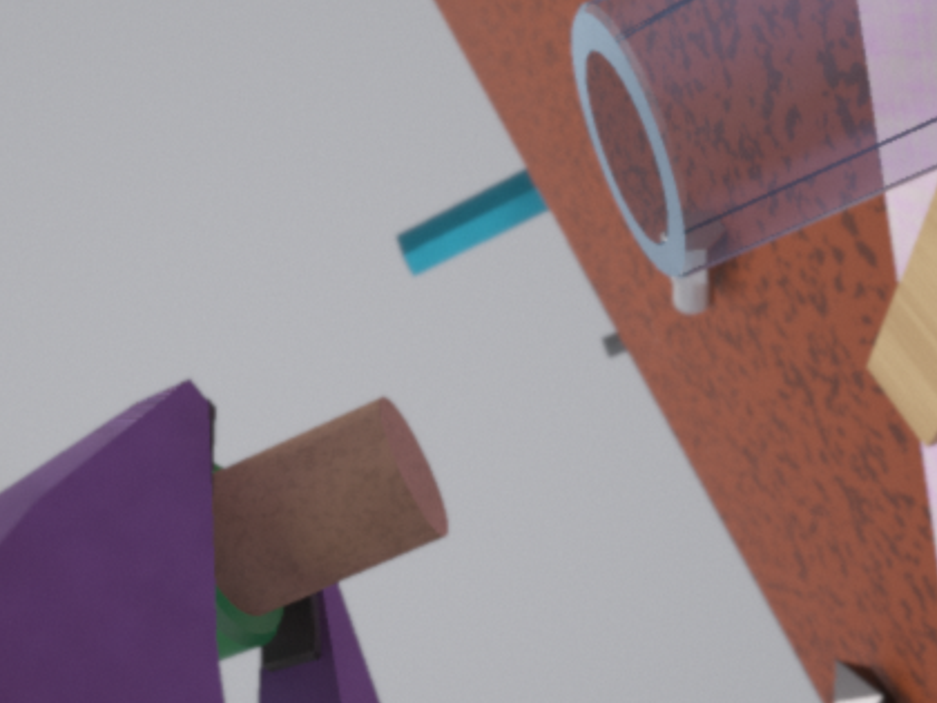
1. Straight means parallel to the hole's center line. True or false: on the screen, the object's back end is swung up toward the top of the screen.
False

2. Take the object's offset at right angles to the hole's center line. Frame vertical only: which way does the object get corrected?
Toward the top
